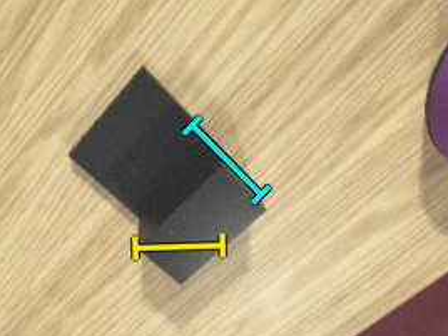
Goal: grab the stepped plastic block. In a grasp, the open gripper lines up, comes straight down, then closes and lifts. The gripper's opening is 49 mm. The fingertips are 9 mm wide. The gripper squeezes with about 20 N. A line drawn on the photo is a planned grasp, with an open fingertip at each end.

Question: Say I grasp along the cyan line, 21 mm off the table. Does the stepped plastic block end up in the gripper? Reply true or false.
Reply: true
